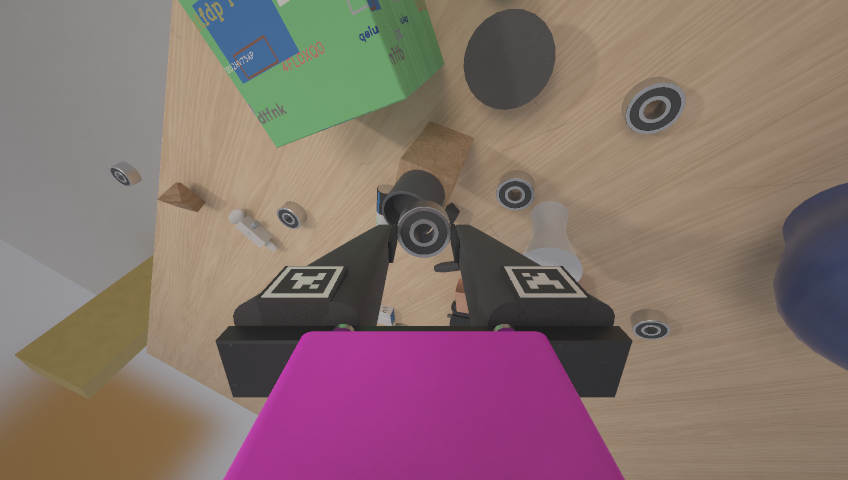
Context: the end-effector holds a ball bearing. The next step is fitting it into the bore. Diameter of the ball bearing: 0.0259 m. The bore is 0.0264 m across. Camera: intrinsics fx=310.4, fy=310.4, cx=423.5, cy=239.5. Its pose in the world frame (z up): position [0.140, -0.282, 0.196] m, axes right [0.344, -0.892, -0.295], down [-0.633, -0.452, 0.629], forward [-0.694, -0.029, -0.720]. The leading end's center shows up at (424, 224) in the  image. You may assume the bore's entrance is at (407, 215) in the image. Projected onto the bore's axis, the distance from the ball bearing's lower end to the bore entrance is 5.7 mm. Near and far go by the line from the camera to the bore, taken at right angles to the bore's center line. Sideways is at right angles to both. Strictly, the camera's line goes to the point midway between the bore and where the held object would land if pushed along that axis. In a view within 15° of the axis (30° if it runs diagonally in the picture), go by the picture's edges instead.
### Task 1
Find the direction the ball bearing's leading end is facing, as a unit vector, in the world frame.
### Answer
[-0.41, 0.14, -0.90]
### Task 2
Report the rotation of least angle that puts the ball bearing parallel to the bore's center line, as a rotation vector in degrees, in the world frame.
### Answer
[-8, -24, 0]
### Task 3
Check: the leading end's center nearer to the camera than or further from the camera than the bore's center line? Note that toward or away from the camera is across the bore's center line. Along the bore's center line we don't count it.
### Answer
nearer
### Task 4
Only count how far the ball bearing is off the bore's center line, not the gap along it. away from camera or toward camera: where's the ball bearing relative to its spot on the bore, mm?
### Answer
toward camera, 4.9 mm
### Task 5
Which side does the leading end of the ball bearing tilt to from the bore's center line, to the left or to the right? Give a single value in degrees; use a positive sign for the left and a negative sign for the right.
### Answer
+7
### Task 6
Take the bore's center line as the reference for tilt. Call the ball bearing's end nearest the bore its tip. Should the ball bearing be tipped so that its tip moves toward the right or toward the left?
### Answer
Its tip should move toward the right.
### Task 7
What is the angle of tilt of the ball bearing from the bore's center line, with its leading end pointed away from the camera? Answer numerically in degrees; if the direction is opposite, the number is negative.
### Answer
+25
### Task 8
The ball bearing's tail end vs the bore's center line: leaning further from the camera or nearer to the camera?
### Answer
nearer
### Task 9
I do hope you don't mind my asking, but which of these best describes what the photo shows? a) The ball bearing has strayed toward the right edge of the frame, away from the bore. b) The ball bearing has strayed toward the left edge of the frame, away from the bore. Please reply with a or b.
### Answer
a
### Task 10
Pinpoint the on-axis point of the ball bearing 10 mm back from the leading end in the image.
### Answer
(424, 231)
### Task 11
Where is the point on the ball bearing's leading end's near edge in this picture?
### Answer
(434, 202)
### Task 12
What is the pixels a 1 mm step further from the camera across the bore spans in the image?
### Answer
1.4
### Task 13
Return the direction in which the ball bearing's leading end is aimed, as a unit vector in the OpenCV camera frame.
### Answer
[0.00, -0.37, 0.93]
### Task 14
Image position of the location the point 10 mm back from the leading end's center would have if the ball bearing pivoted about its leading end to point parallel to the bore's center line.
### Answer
(417, 237)
